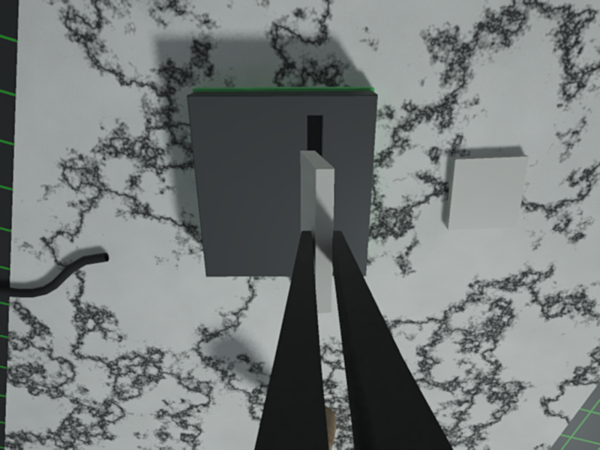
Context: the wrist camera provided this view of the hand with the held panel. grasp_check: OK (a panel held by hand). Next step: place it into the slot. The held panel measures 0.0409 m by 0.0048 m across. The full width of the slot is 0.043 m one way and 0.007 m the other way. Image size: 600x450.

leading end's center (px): (307, 208)
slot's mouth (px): (314, 161)
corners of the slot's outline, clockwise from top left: (307, 115), (322, 115), (320, 202), (306, 203)
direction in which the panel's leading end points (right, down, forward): [-0.10, -0.28, 0.95]
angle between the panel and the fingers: 9°
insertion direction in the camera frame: [0.00, -0.40, 0.92]
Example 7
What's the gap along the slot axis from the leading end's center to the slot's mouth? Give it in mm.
Unclear from nearly end-on: about 47 to 68 mm. A look from the side would settle it.
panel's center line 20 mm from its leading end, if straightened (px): (308, 232)
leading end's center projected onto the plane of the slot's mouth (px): (305, 164)
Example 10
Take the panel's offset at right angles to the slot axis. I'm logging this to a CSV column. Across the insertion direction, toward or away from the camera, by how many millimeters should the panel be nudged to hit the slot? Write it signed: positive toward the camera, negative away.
1
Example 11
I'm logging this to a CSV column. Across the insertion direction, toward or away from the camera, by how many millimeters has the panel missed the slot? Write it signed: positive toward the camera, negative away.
-1
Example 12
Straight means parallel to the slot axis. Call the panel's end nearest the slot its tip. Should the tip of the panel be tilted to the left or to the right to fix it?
The tip should be tilted to the right.
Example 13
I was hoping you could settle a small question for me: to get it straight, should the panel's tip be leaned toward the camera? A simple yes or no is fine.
Yes
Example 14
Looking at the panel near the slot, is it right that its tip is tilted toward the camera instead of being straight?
No
